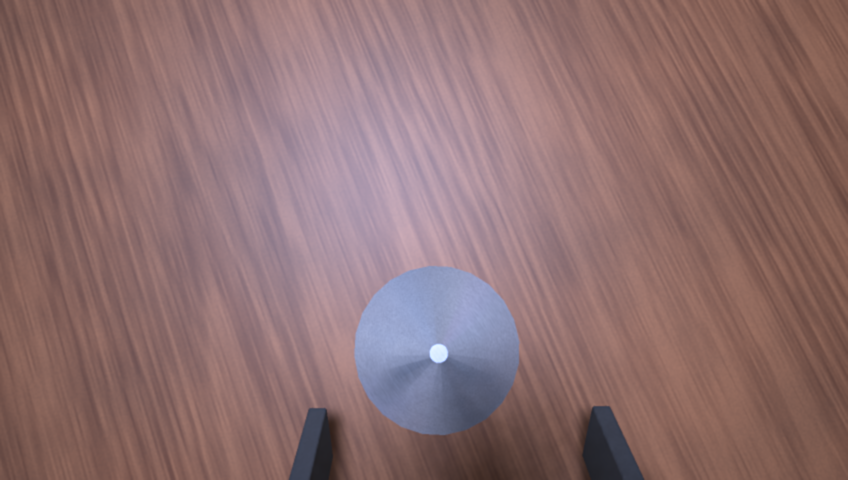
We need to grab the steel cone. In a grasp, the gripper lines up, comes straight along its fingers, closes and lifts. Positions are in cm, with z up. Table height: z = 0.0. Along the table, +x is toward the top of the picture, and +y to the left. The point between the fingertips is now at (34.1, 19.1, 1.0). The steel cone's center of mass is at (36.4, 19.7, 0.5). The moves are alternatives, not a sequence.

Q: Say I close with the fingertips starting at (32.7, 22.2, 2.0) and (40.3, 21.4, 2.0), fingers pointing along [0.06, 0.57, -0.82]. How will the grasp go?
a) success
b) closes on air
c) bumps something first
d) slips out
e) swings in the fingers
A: b

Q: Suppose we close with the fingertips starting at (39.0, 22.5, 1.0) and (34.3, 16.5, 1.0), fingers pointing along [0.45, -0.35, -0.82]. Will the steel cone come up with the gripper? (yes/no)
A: no
